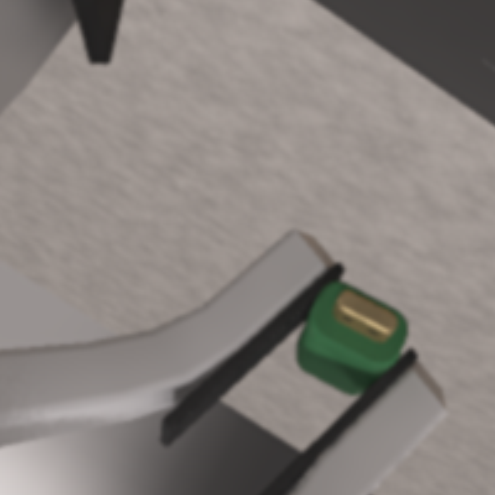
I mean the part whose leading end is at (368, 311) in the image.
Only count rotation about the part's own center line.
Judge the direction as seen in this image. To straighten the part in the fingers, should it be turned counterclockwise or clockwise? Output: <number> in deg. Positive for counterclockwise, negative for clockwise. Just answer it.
-22.2

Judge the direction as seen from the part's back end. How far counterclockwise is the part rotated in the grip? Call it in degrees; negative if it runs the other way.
-22.2

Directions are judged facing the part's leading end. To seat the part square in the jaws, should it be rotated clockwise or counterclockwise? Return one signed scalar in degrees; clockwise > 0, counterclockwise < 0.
22.2

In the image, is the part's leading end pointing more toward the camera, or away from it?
Toward
